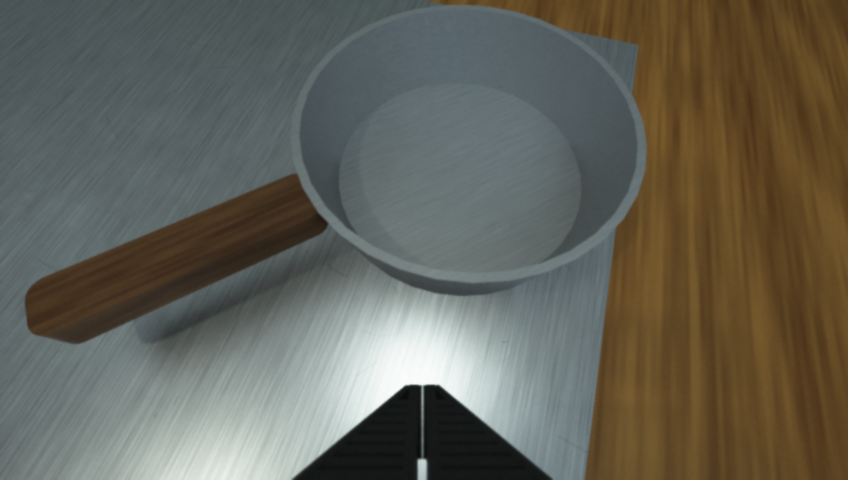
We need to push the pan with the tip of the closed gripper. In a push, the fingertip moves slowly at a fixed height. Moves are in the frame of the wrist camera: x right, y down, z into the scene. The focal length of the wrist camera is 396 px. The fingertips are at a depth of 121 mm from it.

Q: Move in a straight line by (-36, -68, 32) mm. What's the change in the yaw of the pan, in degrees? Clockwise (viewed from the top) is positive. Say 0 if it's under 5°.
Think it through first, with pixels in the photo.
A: The push goes from (422, 401) to (328, 192).
In the photo, it goes mostly up.
The center of mass is at (448, 164). Projected to the push's height, it's at (451, 132).
The push's line passes left of the center of mass.
Pushing up, left of the center of mass, turns it clockwise.
Answer: 18
